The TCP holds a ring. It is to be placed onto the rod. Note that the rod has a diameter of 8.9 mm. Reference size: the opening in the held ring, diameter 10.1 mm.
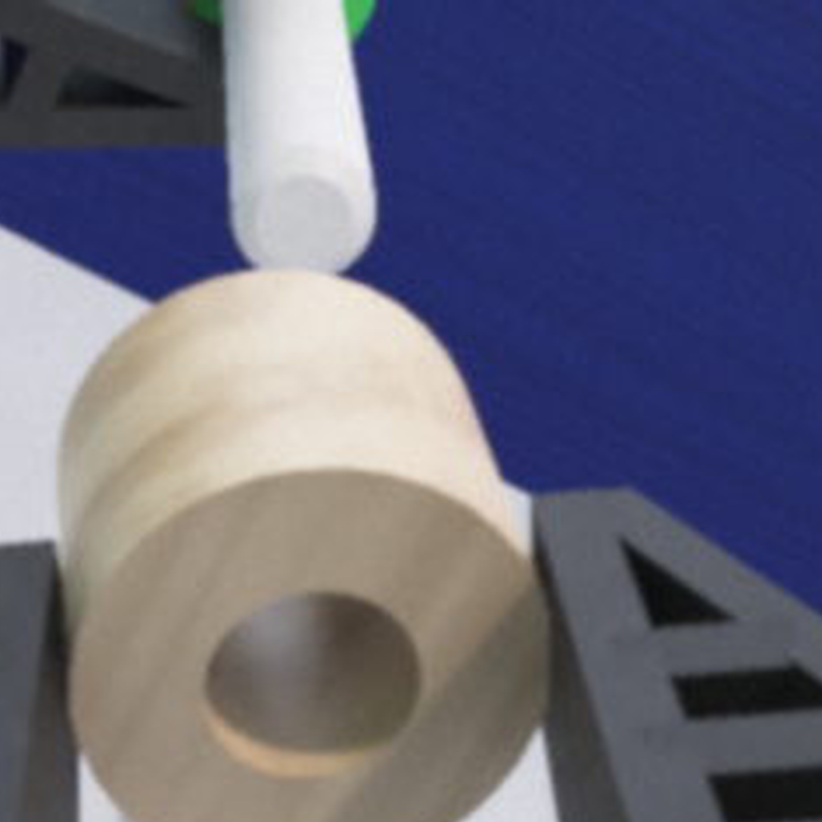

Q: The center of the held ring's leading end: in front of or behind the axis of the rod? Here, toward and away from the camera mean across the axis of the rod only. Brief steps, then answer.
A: Leading end at (265, 469), rod at (304, 222)
Gap along the axis ≈ 28.0 mm
Pushed straight on, it lands at (252, 253)
Its miss has a component of 24.9 px away from the viewer
Scale that way ≈ 15.54 px/mm
Offset = 24.9 / 15.54 = 1.6 mm
Final answer: Behind
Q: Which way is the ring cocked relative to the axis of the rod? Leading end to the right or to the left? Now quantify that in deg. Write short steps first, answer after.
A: Leading end at (265, 469)
20 mm back along its center line: (310, 676)
If it were straight, that would be at (278, 679)
The difference has a component of 31.9 px to the right
At about 21.82 px/mm, that's 31.9 / 21.82 = 1.5 mm
Its back end leans asin(1.5 / 20) = 4° that way, so its leading end points to the left
Final answer: 4° left
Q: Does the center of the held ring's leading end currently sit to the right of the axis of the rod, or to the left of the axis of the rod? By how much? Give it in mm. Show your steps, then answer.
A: Leading end at (265, 469), rod at (304, 222)
Gap along the axis ≈ 28.0 mm
Pushed straight on, it lands at (252, 253)
Its miss has a component of 54.9 px to the left
Scale that way ≈ 16.16 px/mm
Offset = 54.9 / 16.16 = 3.4 mm
Final answer: 3.4 mm left
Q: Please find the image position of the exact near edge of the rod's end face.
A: (300, 174)
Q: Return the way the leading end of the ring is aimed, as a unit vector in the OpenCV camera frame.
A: [-0.07, -0.63, 0.77]
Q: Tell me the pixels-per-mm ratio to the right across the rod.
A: 16.2
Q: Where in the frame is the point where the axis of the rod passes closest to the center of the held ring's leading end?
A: (327, 436)
